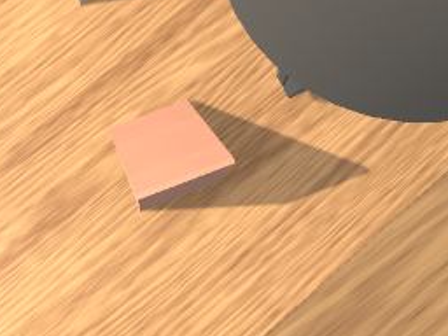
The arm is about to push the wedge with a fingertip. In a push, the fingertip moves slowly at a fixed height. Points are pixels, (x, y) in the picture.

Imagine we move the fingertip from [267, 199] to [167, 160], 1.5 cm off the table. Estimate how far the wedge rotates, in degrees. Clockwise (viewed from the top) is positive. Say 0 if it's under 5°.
-20
